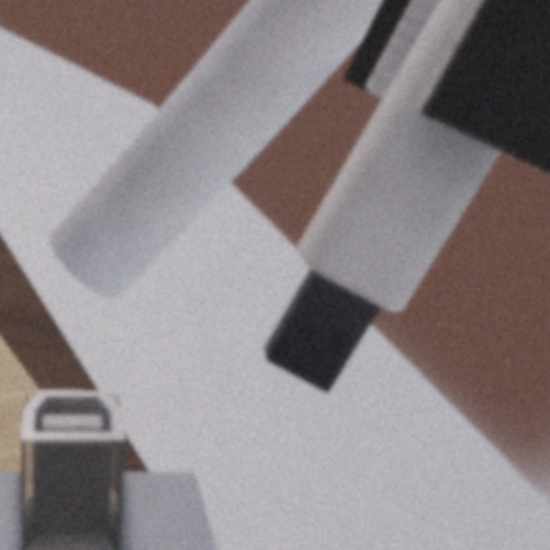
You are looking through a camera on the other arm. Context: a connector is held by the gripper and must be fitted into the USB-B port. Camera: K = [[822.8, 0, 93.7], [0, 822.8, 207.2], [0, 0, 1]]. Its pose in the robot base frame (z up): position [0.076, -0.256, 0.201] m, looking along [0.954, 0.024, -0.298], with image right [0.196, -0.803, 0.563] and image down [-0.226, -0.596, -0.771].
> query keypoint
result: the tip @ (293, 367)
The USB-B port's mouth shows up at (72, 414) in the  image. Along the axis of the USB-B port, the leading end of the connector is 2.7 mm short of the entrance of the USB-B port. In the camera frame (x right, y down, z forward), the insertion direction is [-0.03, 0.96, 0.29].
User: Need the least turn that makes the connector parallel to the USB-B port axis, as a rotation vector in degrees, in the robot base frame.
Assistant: [-24, -8, 4]

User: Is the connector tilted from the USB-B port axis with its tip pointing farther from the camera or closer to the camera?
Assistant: closer

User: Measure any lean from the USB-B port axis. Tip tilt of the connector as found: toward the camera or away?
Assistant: As found, the tip is tilted 8° toward the camera.

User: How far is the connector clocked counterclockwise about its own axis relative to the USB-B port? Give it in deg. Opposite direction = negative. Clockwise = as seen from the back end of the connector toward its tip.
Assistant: -13

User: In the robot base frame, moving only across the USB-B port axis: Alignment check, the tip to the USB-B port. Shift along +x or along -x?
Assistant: -x

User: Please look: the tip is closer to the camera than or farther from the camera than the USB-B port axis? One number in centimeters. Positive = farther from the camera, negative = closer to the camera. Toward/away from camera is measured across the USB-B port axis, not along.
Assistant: 1.04

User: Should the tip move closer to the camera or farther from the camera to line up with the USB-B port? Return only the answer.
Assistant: closer

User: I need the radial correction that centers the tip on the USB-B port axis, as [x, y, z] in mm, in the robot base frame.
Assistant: [-11.9, 19.6, -13.5]

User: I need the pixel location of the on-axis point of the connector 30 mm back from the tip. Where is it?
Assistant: (428, 140)

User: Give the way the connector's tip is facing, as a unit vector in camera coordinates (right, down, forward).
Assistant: [-0.45, 0.87, 0.20]

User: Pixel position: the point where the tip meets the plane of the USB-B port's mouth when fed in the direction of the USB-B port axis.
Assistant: (291, 388)
